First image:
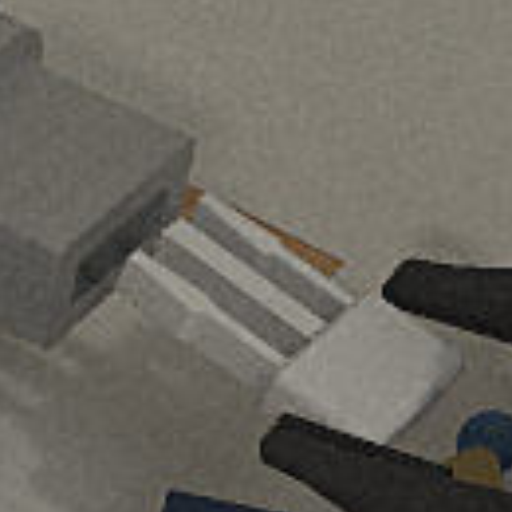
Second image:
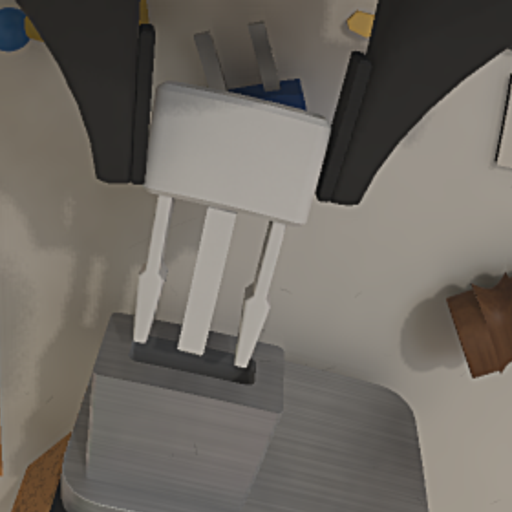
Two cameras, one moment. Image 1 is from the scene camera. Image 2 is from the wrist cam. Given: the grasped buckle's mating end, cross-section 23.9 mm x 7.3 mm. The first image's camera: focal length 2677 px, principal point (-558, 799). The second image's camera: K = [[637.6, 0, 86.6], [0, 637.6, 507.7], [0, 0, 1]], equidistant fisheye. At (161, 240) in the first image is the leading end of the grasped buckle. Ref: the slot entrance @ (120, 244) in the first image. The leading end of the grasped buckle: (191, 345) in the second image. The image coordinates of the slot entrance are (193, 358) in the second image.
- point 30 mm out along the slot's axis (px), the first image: (288, 327)
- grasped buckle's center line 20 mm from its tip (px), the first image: (265, 315)
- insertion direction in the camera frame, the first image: [-0.74, -0.51, 0.44]
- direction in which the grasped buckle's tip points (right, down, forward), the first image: [-0.71, -0.64, 0.29]
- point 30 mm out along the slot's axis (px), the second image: (222, 229)
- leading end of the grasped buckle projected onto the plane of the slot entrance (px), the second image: (186, 368)
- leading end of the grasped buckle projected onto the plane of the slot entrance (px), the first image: (127, 223)
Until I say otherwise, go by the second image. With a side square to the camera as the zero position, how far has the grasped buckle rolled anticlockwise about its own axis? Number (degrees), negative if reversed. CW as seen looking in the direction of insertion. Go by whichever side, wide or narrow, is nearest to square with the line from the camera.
0
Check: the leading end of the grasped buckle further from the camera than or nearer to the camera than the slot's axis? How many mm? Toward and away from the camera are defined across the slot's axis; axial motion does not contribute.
3.5 mm nearer
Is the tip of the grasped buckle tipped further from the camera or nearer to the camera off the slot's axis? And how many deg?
12 degrees nearer
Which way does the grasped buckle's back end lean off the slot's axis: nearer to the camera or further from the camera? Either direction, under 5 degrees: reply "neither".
further
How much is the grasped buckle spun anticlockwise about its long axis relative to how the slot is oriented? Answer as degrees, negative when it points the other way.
-2
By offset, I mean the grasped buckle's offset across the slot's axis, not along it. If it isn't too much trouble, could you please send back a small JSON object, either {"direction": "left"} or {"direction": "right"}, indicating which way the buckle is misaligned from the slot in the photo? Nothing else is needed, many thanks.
{"direction": "left"}
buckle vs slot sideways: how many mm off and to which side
1.0 mm, left
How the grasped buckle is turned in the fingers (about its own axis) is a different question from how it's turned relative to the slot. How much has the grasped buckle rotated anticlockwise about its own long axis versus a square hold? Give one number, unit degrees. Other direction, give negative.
-11
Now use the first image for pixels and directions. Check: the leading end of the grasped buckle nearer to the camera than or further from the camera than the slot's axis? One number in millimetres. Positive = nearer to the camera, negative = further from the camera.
1.5
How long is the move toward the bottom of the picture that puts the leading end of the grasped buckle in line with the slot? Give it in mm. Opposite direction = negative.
3.3
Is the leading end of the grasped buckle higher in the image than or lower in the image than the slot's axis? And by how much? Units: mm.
3.3 mm higher
